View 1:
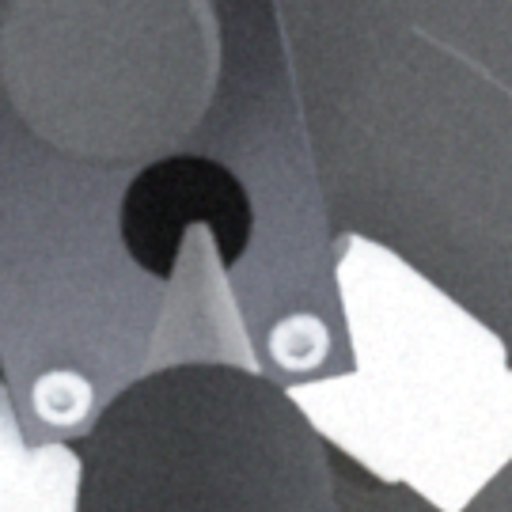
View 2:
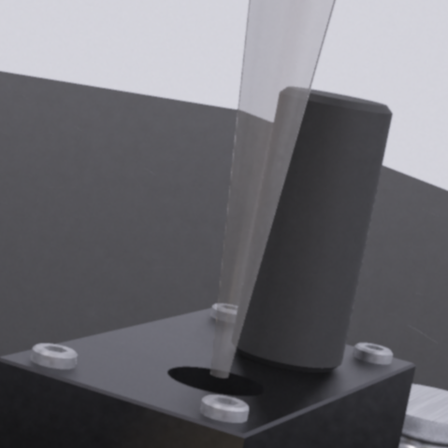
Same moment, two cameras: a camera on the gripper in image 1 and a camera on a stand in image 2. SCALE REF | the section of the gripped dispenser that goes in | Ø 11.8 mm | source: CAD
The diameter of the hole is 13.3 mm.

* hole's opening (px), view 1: [186, 219]
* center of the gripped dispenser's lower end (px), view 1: [197, 234]
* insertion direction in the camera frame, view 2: [-0.18, 0.97, 0.13]
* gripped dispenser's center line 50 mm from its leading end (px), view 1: [202, 442]
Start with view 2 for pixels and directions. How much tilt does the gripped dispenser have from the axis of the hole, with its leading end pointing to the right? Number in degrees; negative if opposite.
0
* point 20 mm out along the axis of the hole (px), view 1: [186, 285]
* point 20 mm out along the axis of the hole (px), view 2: [244, 236]
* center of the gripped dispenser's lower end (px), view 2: [219, 375]
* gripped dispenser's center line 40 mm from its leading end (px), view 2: [276, 79]
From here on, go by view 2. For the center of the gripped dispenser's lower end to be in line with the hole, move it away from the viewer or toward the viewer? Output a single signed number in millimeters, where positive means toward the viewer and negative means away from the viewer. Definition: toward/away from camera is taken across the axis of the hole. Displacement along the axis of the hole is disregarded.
-1.5
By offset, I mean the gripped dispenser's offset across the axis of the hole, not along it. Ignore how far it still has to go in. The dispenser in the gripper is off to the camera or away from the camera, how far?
To the camera, 1.5 mm.
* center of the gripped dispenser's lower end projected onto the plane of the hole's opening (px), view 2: [217, 384]
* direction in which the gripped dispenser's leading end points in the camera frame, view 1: [-0.03, -0.38, 0.92]
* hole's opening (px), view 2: [216, 381]
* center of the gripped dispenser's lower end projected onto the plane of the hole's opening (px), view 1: [197, 230]
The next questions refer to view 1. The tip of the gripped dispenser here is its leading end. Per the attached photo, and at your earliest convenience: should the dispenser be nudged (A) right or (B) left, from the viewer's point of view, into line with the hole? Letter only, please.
B
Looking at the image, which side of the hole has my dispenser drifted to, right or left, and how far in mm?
Right, 1.1 mm
